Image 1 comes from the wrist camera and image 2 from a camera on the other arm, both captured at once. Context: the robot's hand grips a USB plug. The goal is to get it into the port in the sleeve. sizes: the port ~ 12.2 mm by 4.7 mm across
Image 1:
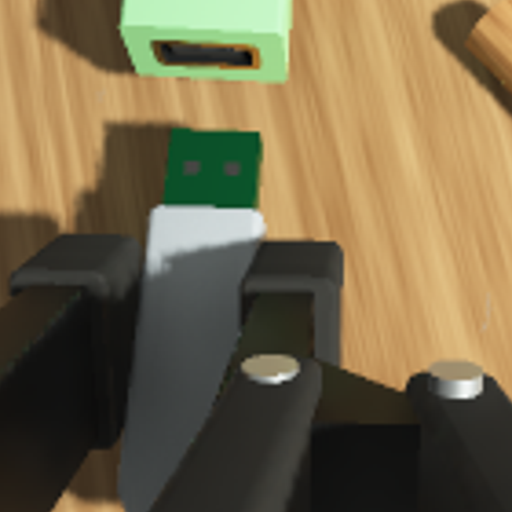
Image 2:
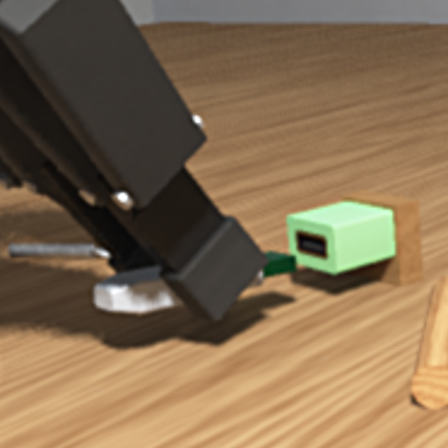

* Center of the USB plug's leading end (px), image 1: (218,136)
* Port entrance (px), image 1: (207,55)
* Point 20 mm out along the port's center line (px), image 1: (195,192)
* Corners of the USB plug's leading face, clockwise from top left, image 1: (170,127), (260,130), (264,145), (176,142)
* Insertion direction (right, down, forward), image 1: [0.02, -0.96, 0.26]
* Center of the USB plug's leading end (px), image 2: (284,260)
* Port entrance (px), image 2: (311,244)
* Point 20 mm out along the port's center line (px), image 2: (252,260)
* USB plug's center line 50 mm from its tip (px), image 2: (118,295)
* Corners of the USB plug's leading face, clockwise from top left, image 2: (271,250), (297,255), (298,271), (272,266)
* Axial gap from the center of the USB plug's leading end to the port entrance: 11.1 mm
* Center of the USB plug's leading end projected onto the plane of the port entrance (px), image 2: (316,251)
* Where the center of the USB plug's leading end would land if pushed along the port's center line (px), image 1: (223,62)
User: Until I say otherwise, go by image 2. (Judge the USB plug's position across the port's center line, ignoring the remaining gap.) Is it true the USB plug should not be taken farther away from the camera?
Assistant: No
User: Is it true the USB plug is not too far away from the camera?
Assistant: Yes
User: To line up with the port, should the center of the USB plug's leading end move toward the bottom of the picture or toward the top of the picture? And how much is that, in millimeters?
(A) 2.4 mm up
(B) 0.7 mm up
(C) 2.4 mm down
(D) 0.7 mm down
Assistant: A
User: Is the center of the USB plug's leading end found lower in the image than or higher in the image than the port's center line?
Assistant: Lower
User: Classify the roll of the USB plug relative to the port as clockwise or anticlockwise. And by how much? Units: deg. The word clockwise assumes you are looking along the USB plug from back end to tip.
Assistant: Anticlockwise, 3 degrees
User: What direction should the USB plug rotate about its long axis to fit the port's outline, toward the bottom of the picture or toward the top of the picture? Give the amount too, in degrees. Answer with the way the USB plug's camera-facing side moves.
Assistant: Down, 3 degrees
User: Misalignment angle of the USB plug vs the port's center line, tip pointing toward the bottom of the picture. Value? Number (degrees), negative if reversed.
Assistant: +3
